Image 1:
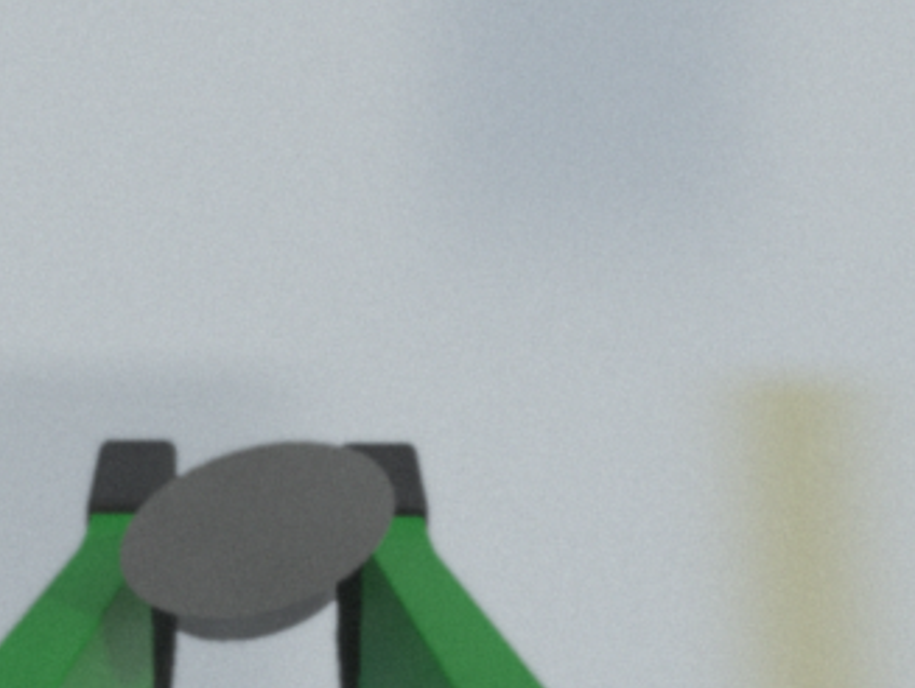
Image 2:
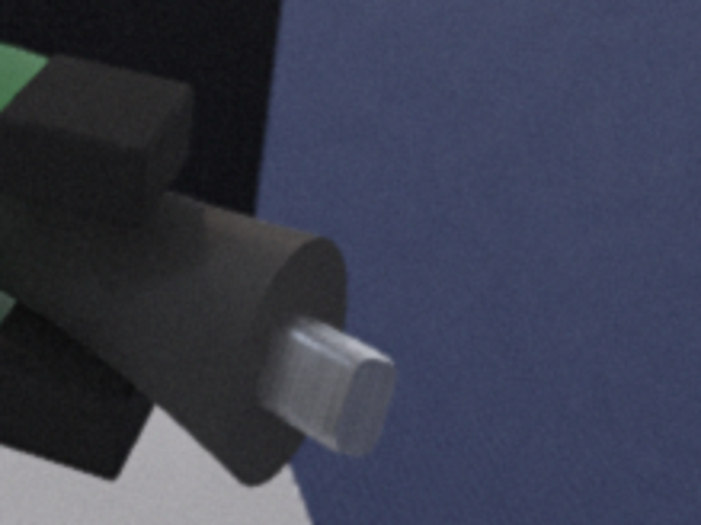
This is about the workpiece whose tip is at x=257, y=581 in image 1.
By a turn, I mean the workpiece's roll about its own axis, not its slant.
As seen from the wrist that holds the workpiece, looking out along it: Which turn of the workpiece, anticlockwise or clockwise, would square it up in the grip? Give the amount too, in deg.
clockwise, 17 degrees

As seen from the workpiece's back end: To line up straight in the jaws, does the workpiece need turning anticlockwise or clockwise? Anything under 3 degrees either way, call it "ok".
clockwise

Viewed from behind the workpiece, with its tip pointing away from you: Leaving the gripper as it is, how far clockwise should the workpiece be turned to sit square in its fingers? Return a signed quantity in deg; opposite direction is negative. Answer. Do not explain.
17

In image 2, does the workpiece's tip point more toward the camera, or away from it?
toward

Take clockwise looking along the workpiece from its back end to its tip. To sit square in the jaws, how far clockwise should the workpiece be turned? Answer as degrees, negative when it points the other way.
17
